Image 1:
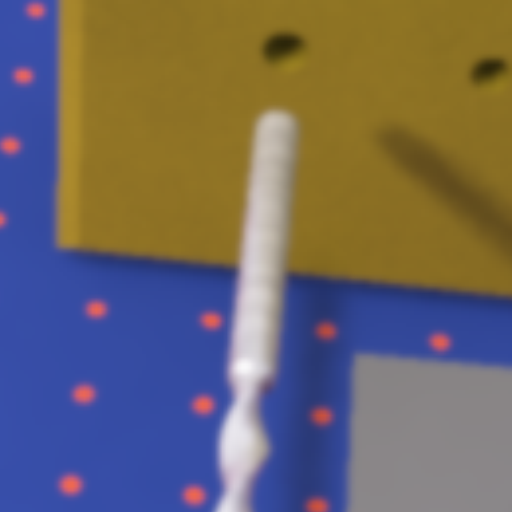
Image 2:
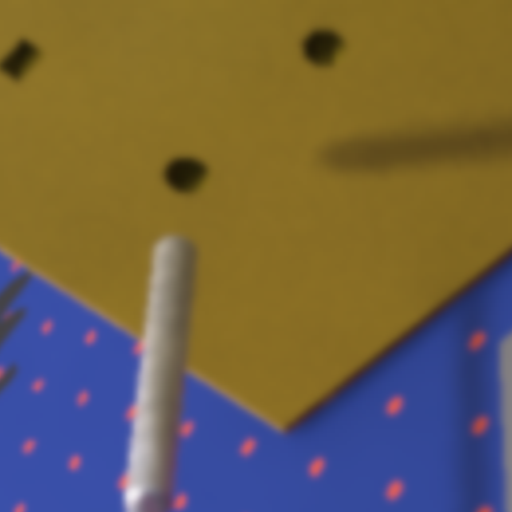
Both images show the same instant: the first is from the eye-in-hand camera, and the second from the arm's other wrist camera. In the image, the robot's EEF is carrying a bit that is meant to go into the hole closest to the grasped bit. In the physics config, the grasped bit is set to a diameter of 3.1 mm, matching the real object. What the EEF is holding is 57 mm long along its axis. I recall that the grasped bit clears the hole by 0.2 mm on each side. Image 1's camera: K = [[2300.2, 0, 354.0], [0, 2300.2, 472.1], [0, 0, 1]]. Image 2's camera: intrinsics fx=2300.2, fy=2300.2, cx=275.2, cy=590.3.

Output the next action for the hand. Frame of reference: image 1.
It's lined up and straight, so push it straight in.
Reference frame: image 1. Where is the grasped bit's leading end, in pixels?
(278, 125)
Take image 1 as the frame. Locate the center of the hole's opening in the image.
(286, 51)
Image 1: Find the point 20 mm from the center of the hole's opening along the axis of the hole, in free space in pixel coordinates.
(266, 233)
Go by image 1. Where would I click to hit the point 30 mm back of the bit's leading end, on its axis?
(246, 431)
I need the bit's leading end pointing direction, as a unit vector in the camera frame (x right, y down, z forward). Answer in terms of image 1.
[0.05, -0.75, 0.66]
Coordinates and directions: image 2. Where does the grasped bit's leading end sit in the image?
(177, 250)
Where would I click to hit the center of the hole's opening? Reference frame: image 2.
(187, 175)
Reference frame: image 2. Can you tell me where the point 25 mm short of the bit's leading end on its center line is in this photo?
(149, 498)
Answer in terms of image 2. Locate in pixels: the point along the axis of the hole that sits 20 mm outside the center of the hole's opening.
(166, 357)
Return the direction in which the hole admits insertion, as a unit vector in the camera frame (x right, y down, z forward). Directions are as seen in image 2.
[0.05, -0.75, 0.66]
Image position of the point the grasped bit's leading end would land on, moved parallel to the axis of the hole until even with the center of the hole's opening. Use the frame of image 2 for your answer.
(185, 174)
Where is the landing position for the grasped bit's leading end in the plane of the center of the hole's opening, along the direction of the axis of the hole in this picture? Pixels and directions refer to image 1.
(286, 50)
